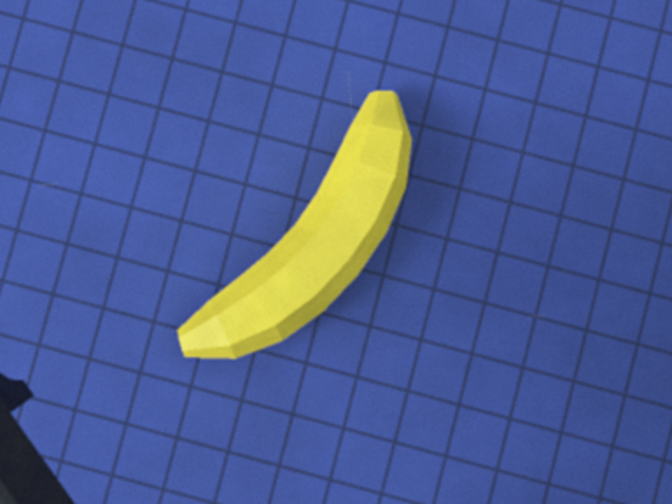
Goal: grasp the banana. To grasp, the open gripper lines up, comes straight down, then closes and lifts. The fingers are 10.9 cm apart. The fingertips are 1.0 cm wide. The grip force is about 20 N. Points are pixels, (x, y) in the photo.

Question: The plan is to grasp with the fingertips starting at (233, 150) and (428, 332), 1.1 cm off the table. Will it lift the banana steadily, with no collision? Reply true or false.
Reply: true
